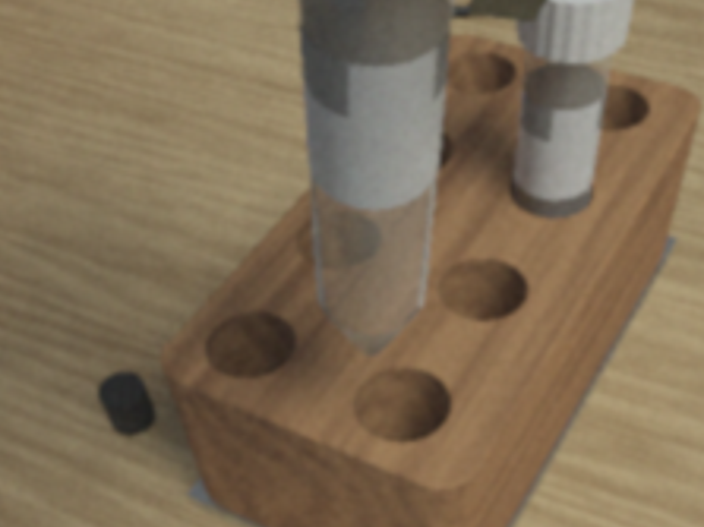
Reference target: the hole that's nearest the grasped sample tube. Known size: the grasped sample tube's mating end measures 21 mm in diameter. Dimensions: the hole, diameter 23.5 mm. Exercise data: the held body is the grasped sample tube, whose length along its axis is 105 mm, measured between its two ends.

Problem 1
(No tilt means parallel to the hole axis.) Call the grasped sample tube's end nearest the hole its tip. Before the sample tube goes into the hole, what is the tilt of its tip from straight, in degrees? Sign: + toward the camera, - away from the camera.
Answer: -9°
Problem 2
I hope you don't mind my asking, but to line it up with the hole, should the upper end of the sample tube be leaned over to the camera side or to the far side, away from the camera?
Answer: Far side
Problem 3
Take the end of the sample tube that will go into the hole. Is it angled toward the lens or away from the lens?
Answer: Away from the lens
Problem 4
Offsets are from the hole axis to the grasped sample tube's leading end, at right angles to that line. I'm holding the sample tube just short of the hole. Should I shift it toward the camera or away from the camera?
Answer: I should shift it away from the camera.
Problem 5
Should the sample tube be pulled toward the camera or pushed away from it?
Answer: pushed
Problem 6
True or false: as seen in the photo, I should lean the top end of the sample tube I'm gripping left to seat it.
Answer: True
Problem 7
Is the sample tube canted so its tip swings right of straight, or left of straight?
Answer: Left
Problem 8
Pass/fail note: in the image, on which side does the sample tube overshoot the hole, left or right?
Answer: Left
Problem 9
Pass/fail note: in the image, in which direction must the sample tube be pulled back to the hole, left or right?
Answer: Right
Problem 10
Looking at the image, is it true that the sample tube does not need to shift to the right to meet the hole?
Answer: No
